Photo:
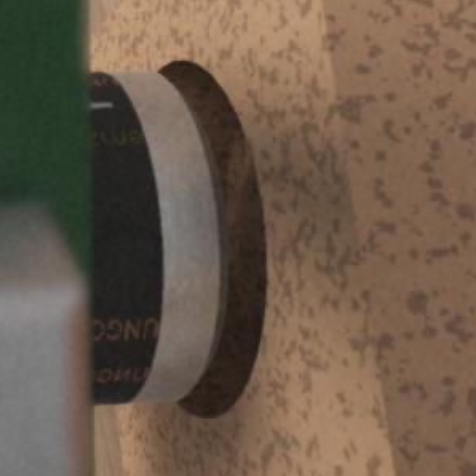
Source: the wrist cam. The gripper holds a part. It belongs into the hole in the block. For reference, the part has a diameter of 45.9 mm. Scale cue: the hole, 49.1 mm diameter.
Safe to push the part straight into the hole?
Yes. It's lined up and straight, so push it straight in.
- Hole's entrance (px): (181, 236)
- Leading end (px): (161, 233)
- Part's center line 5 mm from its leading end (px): (126, 234)
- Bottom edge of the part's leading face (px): (173, 384)
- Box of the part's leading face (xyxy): [112, 85, 228, 385]
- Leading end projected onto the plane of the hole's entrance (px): (177, 232)
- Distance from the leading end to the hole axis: 1.2 mm
